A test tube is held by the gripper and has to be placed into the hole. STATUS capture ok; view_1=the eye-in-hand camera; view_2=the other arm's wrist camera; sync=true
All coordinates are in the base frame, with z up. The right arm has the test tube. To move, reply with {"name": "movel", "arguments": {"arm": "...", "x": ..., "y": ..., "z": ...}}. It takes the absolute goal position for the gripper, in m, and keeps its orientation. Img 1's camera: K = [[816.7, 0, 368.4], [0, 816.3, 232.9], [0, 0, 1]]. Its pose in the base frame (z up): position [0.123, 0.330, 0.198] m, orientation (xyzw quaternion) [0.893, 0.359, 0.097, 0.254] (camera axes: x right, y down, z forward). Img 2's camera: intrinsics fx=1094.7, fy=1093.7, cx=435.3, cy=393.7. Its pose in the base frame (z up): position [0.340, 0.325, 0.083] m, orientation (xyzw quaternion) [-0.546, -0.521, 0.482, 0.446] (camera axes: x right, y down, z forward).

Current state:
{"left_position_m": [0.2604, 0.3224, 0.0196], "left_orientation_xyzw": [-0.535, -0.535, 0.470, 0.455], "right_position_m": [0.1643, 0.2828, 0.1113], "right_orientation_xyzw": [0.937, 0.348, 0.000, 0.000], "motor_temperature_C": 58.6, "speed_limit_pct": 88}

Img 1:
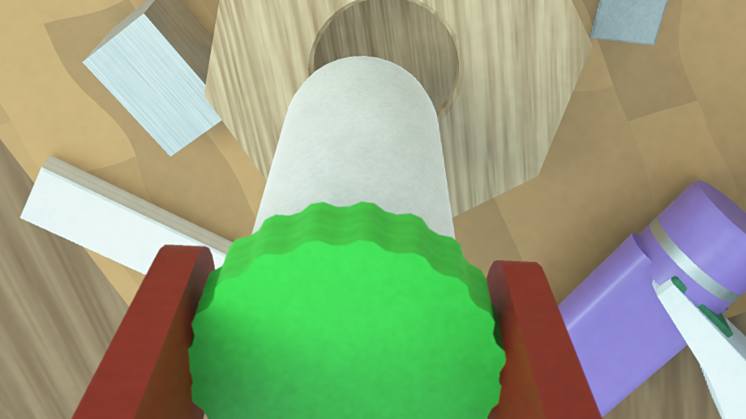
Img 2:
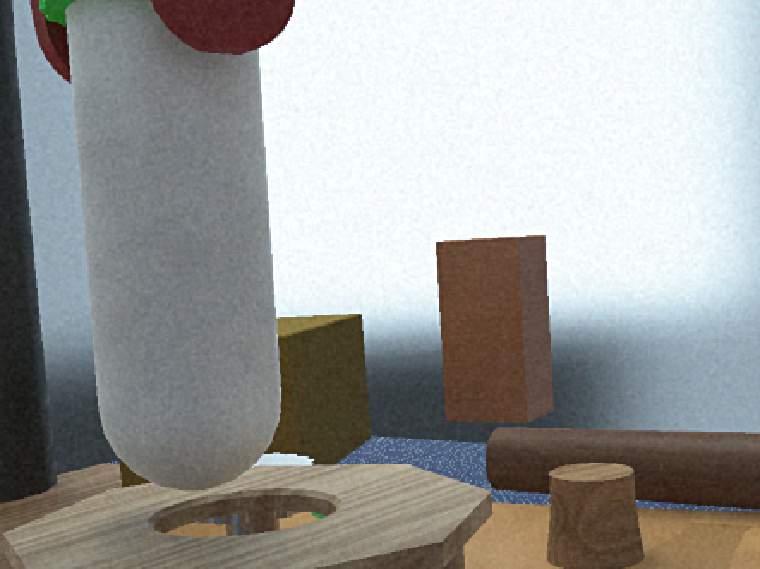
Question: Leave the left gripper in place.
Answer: {"name": "movel", "arguments": {"arm": "left", "x": 0.2604, "y": 0.3224, "z": 0.0196}}
